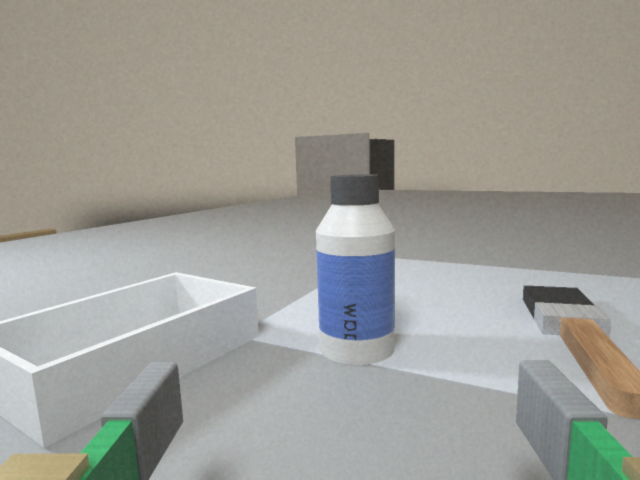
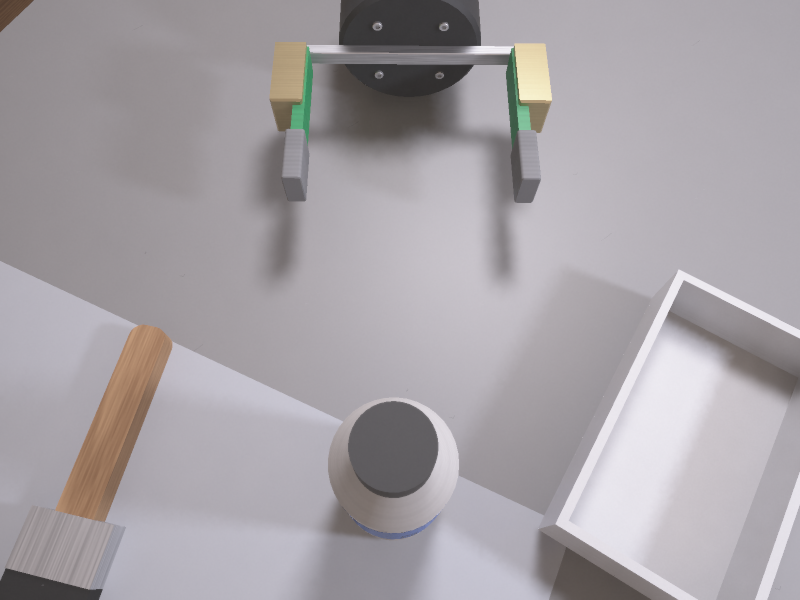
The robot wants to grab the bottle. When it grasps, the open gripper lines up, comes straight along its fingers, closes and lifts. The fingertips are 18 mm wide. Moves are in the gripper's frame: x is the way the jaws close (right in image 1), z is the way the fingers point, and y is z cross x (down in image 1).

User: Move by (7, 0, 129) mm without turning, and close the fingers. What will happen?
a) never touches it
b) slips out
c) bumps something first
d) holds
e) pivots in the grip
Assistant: d

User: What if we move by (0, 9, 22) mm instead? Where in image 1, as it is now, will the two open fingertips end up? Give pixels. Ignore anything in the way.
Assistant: (205, 382) and (490, 381)

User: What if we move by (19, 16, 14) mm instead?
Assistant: (252, 413) and (553, 413)
